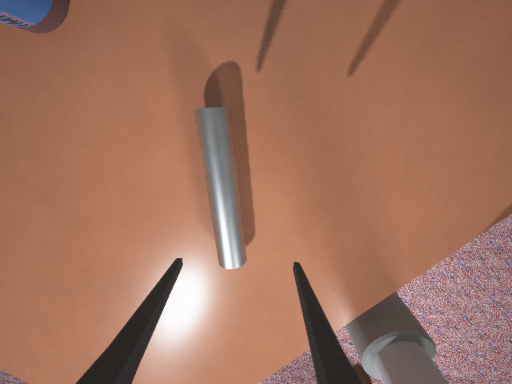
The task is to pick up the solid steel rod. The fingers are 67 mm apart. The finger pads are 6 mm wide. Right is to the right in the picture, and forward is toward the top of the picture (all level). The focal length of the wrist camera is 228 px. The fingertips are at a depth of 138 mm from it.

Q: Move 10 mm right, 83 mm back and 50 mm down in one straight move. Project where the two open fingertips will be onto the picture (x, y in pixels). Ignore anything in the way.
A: [219, 301] and [290, 303]

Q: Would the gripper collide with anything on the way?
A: No.

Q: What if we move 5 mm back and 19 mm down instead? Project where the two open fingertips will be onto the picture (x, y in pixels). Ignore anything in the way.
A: [191, 250] and [288, 254]

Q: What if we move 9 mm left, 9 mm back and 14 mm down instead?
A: [177, 259] and [276, 262]
